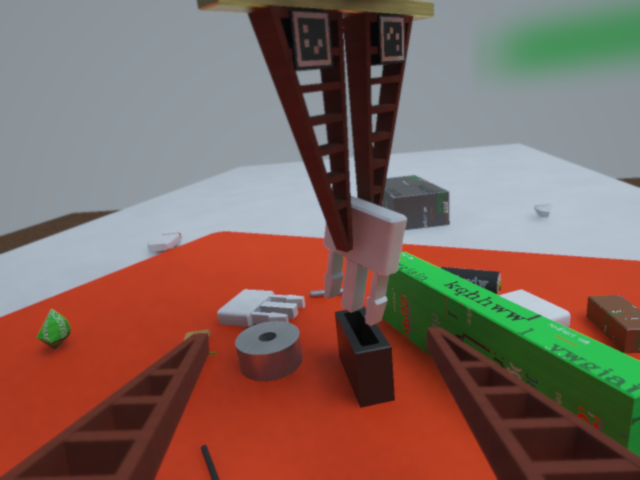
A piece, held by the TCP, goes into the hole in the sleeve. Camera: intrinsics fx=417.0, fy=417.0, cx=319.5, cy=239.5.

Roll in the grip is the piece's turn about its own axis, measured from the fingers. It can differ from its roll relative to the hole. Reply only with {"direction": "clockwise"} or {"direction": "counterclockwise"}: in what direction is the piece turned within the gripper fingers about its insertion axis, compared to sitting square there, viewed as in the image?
{"direction": "clockwise"}

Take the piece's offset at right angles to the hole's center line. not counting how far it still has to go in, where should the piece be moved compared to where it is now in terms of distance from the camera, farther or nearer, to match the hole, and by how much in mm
farther, 6.2 mm

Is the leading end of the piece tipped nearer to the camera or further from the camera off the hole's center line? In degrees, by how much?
further, 5°

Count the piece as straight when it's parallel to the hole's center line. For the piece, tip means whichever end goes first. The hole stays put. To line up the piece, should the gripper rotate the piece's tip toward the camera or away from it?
Rotate the tip 5° toward the camera.

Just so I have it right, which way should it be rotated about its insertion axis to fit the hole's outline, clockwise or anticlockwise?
Clockwise

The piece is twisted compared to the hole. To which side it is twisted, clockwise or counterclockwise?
Counterclockwise

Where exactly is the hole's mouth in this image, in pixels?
(360, 327)

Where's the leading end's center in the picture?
(351, 307)

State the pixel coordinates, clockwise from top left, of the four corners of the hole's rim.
(343, 313), (359, 310), (380, 343), (361, 346)

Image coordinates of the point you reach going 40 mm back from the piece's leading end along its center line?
(363, 223)

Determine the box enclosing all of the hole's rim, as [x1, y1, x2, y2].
[343, 310, 380, 346]

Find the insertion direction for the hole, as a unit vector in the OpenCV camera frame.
[0.10, 0.95, 0.29]

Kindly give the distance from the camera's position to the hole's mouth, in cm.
19.9 cm

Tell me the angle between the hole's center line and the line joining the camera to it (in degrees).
61°

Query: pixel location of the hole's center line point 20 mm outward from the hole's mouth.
(357, 287)

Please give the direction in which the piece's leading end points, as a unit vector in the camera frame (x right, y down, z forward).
[-0.09, 0.92, 0.38]

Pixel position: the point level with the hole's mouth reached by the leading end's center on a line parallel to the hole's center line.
(354, 334)

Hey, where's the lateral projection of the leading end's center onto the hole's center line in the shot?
(358, 301)

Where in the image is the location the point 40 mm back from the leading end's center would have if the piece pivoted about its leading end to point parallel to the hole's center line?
(343, 220)
